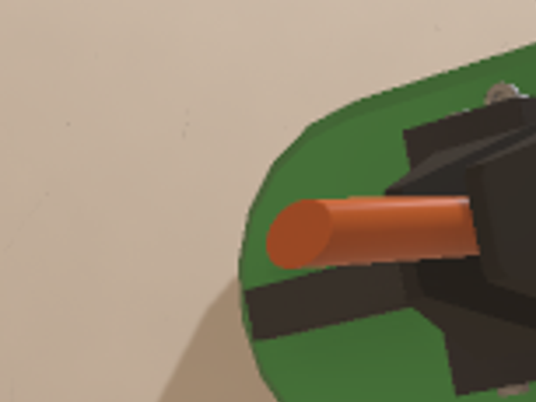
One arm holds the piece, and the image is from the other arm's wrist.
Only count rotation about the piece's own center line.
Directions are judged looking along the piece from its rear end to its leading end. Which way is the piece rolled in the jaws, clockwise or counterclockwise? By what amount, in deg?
22° clockwise

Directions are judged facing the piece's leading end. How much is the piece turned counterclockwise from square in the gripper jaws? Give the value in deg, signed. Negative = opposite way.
22

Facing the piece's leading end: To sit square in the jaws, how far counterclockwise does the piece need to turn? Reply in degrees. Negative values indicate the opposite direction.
-22

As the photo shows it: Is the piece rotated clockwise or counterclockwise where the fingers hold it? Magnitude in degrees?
22° counterclockwise
